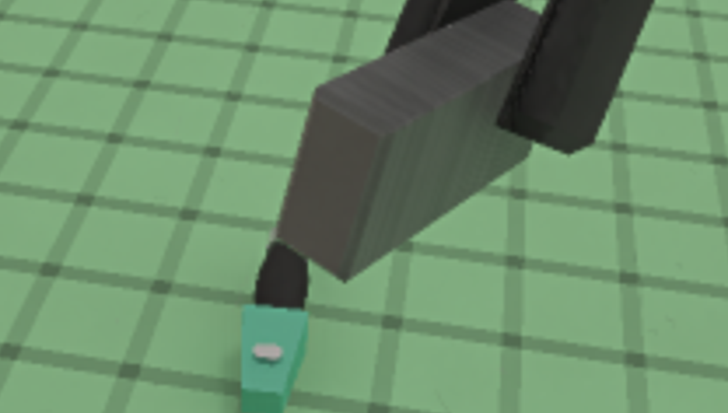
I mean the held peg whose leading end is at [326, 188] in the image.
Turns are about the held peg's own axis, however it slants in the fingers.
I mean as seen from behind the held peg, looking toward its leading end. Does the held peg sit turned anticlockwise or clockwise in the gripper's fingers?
Anticlockwise
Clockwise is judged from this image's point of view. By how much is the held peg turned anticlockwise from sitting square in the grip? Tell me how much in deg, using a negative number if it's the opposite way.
-6.0
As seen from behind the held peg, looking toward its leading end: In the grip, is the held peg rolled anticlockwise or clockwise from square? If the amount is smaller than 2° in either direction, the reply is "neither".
Anticlockwise
